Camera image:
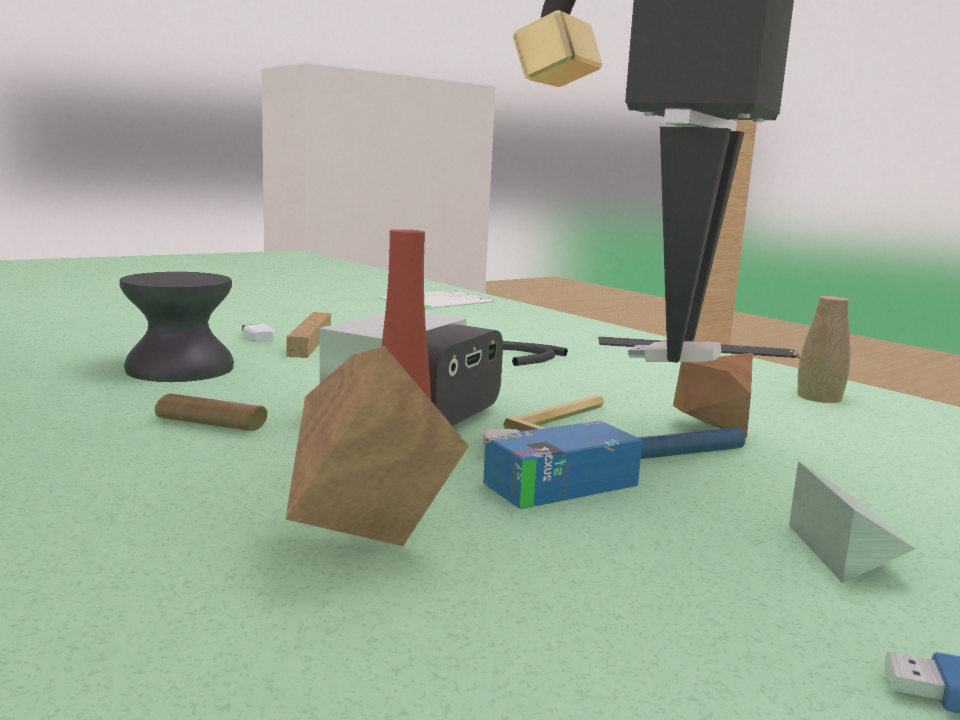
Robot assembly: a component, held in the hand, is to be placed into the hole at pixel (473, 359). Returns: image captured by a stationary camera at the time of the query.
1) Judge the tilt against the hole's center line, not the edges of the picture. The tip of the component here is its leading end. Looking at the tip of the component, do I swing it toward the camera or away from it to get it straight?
Toward
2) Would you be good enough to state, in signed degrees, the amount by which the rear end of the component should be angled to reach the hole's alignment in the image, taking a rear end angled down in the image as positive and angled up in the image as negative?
+8°
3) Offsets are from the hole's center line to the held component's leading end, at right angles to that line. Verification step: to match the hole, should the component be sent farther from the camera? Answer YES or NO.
NO
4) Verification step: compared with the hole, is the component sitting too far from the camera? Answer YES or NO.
YES
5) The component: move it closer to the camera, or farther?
Closer
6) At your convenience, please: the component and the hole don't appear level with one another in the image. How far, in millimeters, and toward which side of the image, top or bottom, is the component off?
Toward the top, 16 mm
